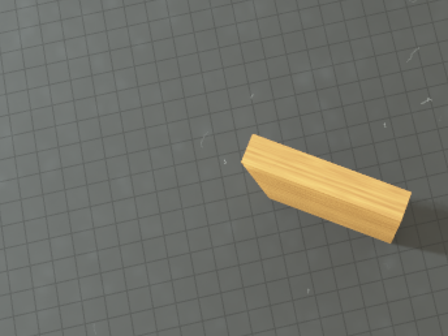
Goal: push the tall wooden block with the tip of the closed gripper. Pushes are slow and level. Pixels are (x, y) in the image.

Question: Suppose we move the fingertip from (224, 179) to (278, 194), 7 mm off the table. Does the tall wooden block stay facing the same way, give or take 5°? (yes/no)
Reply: yes
